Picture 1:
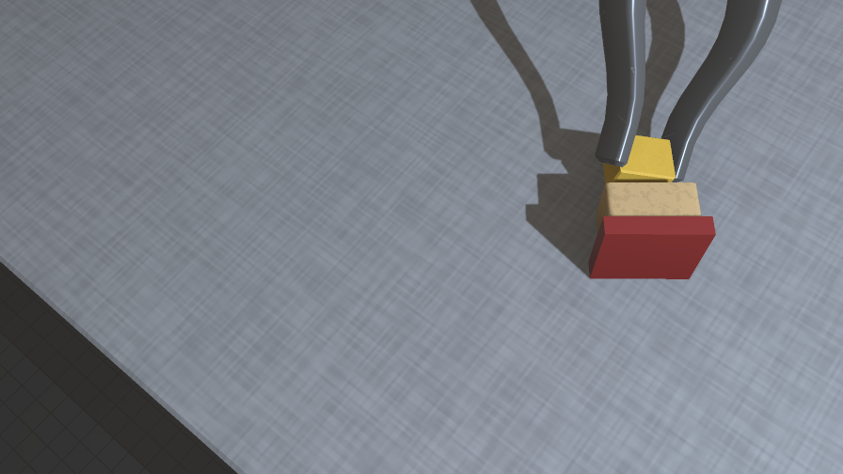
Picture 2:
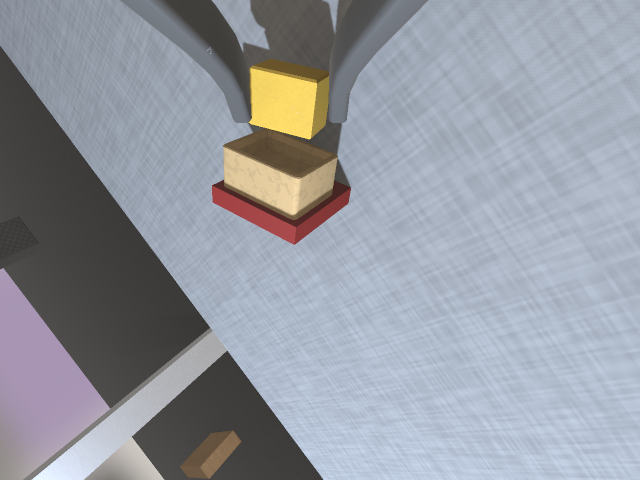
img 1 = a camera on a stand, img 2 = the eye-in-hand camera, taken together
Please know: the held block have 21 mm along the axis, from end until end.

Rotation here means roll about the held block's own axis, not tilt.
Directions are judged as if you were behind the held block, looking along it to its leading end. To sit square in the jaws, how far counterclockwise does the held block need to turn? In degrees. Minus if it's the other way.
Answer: 20
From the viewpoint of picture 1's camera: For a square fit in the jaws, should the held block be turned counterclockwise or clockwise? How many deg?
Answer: clockwise, 20°
